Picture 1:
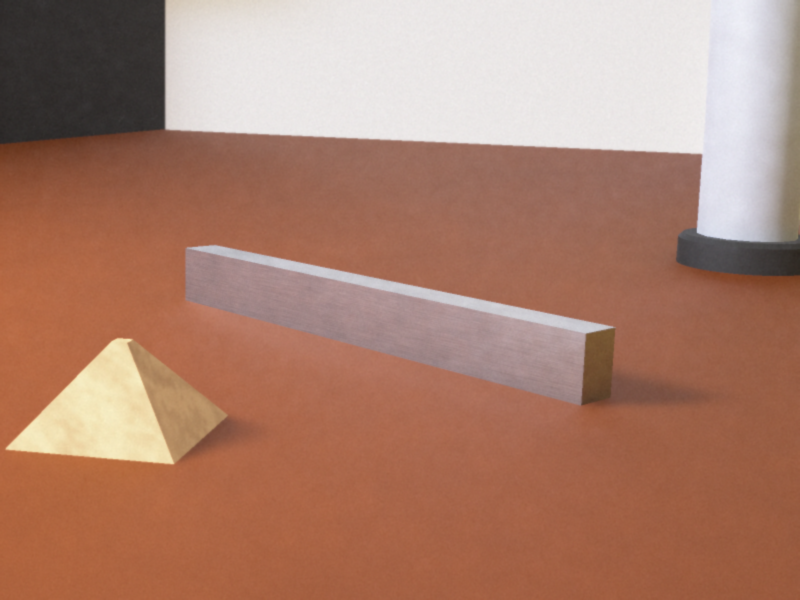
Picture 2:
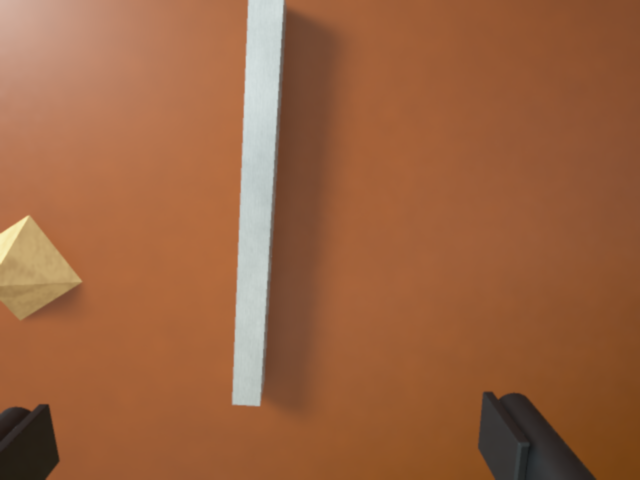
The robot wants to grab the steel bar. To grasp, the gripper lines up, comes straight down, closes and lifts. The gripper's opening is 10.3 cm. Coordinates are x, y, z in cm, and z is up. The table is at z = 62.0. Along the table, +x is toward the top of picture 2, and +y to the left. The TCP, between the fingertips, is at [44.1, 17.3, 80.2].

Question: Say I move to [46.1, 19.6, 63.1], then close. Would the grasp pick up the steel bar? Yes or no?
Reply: Yes

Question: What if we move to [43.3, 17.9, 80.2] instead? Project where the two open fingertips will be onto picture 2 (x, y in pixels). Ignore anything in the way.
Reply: [34, 459] and [451, 446]

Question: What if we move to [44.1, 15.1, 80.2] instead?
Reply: [147, 430] and [566, 418]

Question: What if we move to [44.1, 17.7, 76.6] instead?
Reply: [108, 356] and [424, 348]
